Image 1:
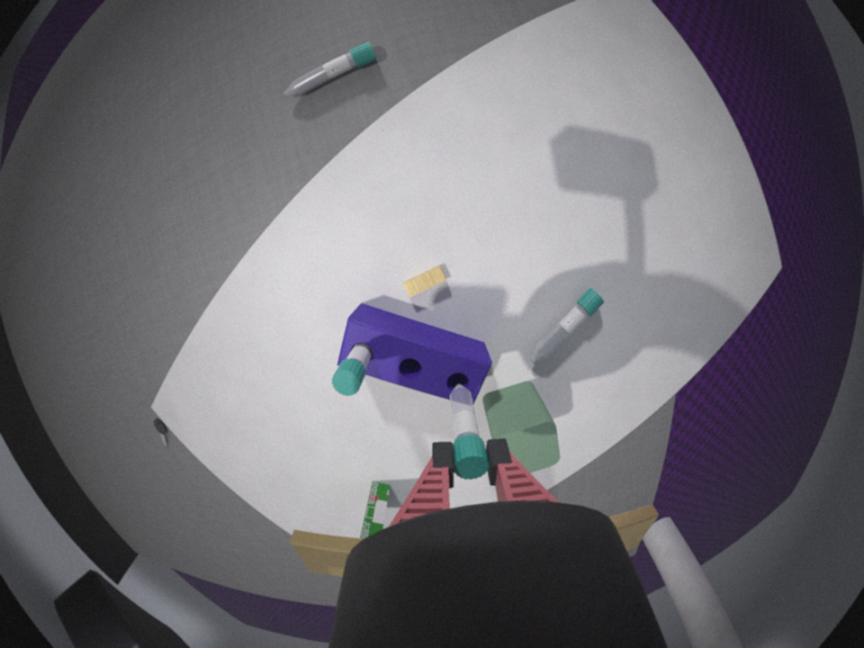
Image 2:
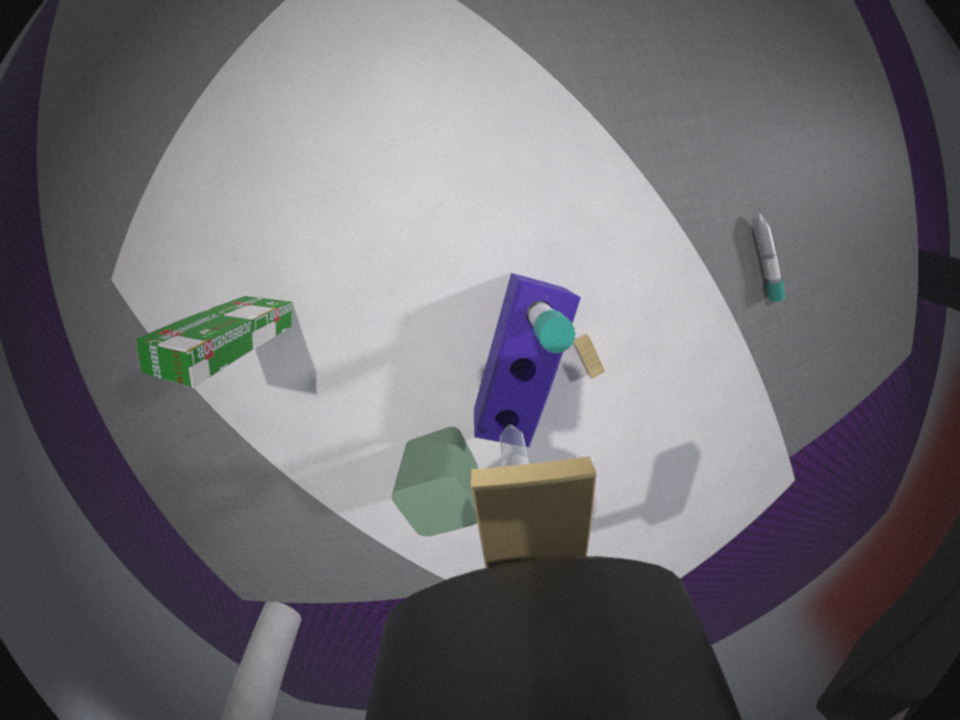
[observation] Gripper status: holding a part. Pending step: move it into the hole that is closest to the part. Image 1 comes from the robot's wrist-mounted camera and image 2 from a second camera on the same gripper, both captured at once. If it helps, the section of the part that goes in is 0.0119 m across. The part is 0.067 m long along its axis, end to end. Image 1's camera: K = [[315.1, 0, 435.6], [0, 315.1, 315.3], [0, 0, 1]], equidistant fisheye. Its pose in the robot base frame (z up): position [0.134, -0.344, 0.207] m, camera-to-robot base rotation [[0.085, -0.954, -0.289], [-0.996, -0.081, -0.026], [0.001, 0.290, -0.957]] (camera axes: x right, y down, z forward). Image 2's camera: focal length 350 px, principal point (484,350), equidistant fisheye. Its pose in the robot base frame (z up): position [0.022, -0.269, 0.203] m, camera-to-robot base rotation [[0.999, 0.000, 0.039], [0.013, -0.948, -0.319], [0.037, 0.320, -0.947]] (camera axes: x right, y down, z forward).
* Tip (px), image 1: (459,386)
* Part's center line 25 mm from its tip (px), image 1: (462,411)
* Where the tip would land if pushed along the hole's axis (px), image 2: (508,420)
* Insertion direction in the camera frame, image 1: [0.00, -0.29, 0.96]
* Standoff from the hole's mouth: 6.8 mm
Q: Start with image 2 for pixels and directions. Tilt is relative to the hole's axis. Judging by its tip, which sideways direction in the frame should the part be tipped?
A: Left
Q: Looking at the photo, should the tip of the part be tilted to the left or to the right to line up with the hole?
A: To the left.
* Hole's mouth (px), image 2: (506,420)
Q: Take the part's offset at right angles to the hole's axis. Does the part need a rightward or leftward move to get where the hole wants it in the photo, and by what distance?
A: Leftward, 1.0 mm
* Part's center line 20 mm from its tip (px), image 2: (513,448)
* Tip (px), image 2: (510,427)
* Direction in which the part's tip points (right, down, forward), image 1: [-0.02, -0.32, 0.95]
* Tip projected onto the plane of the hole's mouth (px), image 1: (458,381)
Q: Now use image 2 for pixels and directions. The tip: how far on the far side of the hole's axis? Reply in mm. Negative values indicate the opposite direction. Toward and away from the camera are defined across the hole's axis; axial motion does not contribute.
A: 0.4
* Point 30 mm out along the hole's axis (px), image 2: (512,451)
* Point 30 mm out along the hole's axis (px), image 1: (461,409)
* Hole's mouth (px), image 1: (457,382)
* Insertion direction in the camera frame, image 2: [-0.04, -0.32, 0.95]
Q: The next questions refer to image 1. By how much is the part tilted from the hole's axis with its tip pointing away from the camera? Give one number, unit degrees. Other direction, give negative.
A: -2
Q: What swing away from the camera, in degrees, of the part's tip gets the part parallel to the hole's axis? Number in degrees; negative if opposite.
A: 2
